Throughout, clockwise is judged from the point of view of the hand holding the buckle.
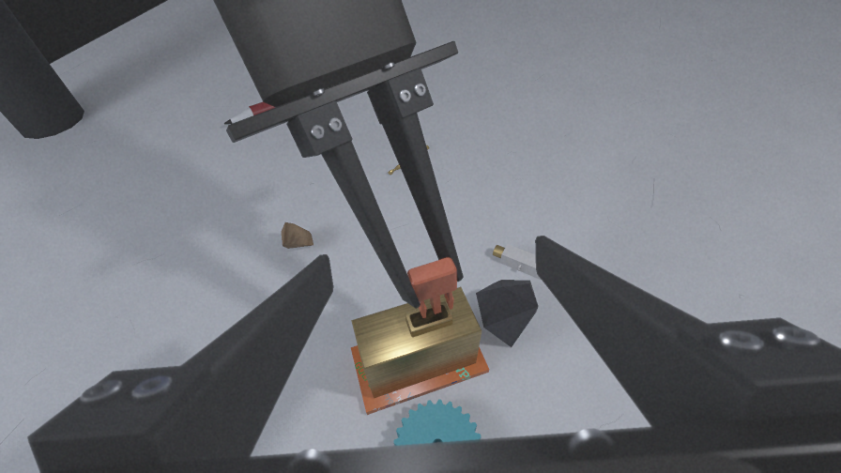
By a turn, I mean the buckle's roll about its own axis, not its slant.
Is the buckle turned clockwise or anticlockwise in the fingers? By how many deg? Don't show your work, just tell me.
17 deg clockwise

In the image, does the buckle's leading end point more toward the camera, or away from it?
away

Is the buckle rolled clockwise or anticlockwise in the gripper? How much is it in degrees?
17 deg clockwise
